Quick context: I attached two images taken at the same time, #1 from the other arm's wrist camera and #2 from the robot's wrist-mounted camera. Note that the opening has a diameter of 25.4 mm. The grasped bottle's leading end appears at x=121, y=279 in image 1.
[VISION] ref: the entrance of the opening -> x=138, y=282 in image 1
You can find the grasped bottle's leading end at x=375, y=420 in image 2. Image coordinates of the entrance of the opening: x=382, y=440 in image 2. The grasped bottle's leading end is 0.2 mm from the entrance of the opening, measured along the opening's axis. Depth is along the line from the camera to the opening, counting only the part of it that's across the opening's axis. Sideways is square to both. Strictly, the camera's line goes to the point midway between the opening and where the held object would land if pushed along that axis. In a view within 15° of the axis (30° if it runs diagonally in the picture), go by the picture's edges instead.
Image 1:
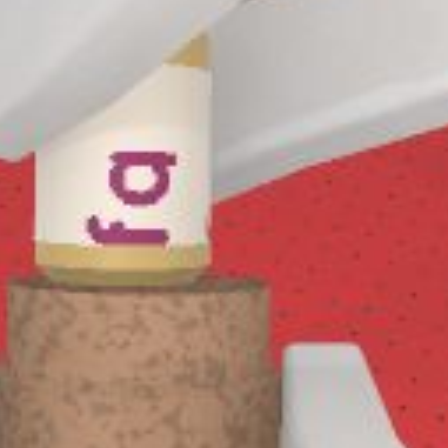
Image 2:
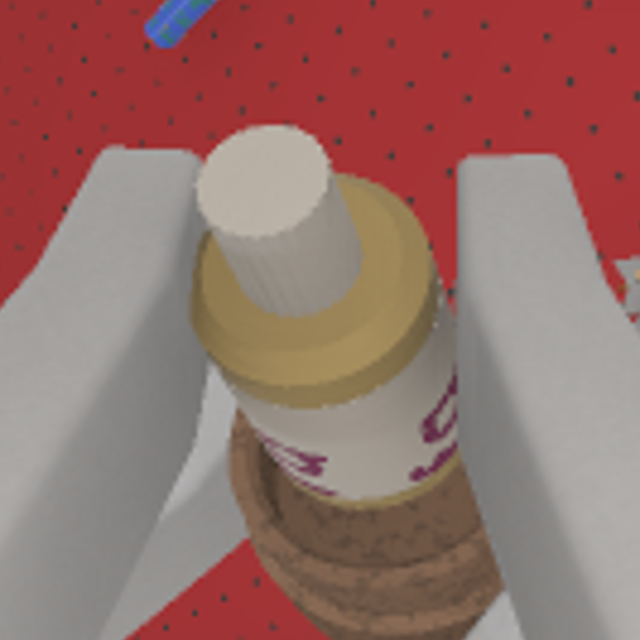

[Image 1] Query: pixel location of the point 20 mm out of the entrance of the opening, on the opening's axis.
x=140, y=112

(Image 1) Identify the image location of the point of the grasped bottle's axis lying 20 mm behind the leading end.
x=123, y=111

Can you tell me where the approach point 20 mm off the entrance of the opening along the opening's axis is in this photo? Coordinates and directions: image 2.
x=337, y=348

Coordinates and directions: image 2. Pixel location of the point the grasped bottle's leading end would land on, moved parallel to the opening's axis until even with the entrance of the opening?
x=376, y=421

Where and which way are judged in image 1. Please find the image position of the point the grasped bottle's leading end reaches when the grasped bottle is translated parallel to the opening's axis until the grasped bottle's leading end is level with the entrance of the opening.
x=121, y=281

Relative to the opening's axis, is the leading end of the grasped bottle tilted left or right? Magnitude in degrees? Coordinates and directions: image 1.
Right, 0.1 degrees

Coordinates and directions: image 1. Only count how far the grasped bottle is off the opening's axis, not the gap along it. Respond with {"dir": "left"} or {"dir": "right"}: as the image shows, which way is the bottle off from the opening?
{"dir": "left"}

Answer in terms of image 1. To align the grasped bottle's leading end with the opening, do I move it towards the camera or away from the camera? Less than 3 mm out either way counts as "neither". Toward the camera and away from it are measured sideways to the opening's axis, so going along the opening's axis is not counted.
neither
